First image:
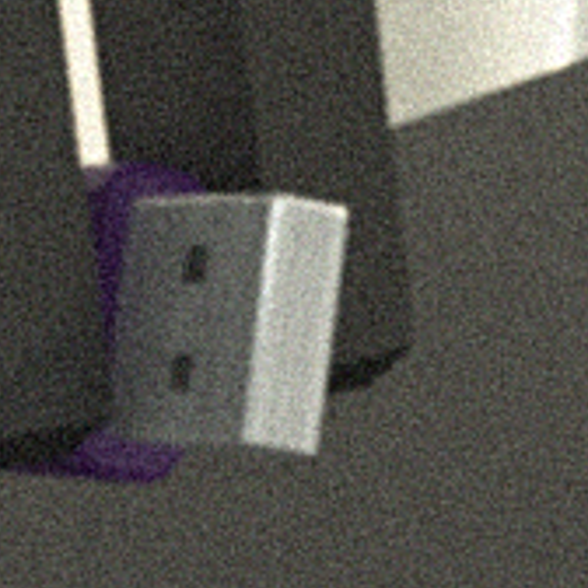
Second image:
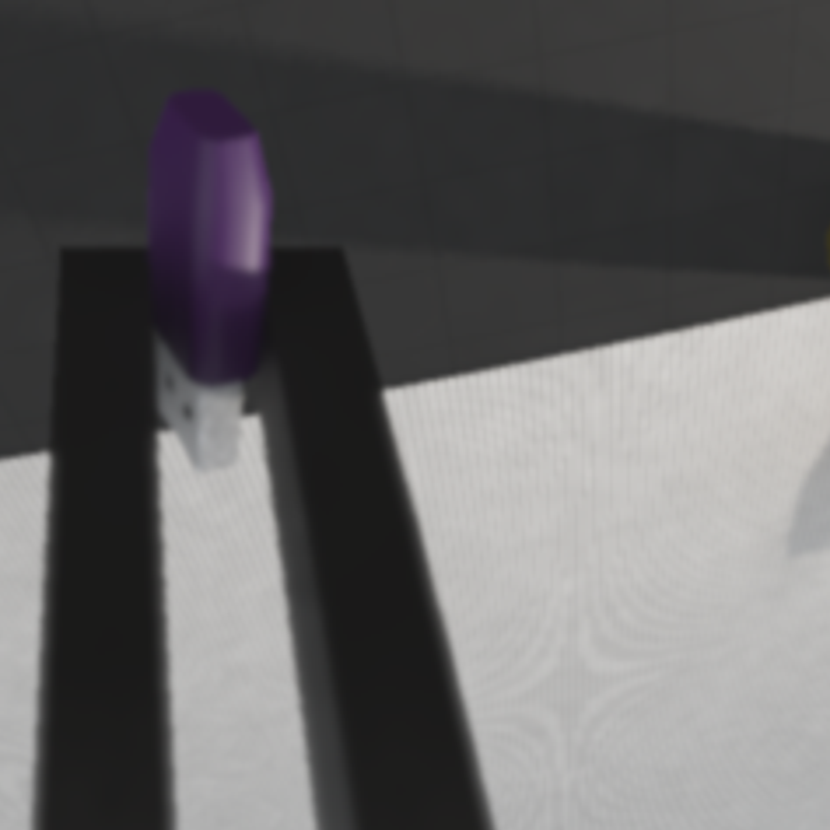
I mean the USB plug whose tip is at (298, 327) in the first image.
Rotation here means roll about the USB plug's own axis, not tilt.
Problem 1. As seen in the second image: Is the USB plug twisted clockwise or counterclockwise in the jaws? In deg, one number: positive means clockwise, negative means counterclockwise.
-18
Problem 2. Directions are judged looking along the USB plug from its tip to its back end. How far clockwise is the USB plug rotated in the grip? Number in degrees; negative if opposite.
18
